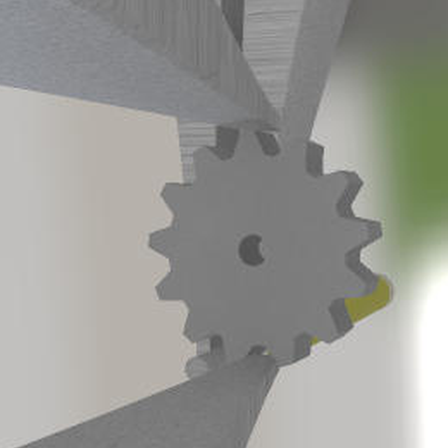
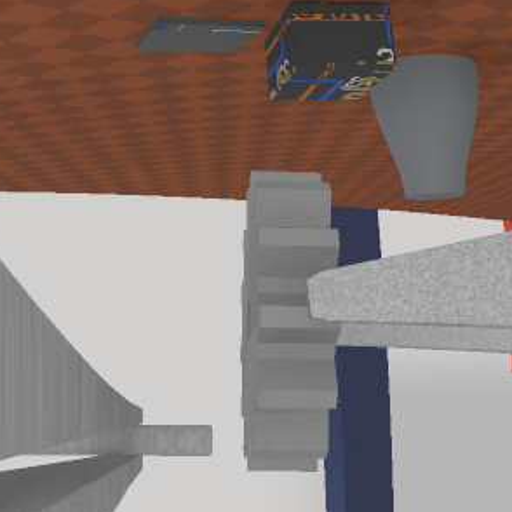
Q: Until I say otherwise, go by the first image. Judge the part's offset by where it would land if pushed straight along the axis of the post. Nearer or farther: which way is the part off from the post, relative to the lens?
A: Nearer
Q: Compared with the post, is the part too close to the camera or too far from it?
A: Too close
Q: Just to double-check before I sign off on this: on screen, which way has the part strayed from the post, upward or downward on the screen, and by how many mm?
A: Upward, 18.5 mm
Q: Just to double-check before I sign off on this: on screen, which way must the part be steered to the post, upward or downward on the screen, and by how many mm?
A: Downward, 18.5 mm
